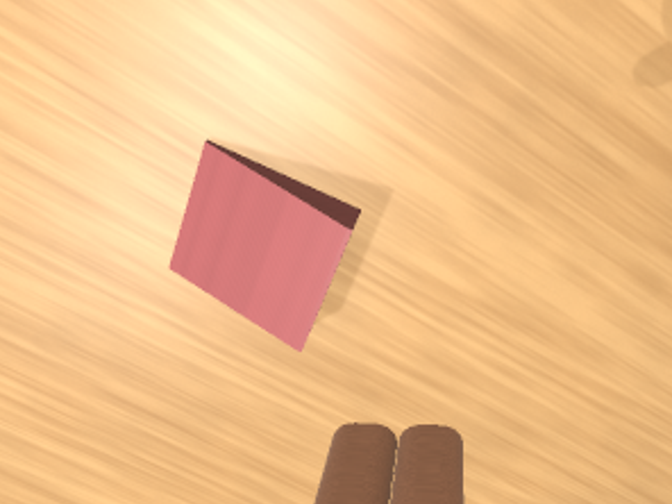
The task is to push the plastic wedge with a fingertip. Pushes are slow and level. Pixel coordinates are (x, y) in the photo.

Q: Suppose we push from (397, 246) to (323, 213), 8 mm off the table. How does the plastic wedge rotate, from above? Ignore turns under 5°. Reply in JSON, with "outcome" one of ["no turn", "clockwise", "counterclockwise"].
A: {"outcome": "counterclockwise"}
